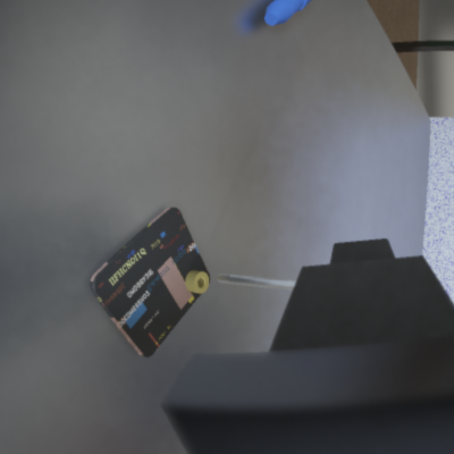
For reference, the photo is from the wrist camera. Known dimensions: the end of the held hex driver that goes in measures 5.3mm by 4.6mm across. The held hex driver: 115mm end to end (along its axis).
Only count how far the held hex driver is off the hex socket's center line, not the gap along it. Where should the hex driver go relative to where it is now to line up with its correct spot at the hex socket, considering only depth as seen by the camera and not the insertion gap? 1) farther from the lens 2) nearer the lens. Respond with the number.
2
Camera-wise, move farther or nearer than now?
Nearer
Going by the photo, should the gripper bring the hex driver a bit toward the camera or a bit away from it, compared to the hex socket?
A bit toward the camera, 8.0 mm.
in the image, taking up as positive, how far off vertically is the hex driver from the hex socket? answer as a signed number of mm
+4.6 mm
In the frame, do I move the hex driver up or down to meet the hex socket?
down
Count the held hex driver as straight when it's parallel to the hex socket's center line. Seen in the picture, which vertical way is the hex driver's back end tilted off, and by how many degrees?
Up, 3°
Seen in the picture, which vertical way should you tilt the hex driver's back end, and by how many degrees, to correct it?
Down, 3°
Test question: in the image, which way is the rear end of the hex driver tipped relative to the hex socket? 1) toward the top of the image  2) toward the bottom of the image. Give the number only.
1
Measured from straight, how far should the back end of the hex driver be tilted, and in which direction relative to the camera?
3°, away from the camera
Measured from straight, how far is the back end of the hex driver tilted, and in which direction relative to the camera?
3°, toward the camera
